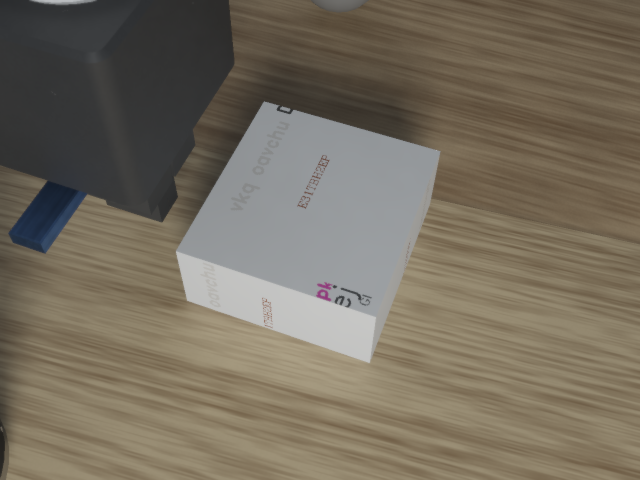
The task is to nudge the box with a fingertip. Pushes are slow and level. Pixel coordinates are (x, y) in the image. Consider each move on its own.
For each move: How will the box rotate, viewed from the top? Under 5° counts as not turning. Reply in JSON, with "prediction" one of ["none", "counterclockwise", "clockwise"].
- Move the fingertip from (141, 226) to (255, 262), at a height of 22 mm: {"prediction": "counterclockwise"}
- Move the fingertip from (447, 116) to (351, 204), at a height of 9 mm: {"prediction": "none"}
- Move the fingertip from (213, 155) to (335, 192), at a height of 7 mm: {"prediction": "clockwise"}
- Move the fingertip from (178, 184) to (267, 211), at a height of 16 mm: {"prediction": "none"}
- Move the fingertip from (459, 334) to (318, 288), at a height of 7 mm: {"prediction": "clockwise"}
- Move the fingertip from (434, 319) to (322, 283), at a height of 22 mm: {"prediction": "clockwise"}
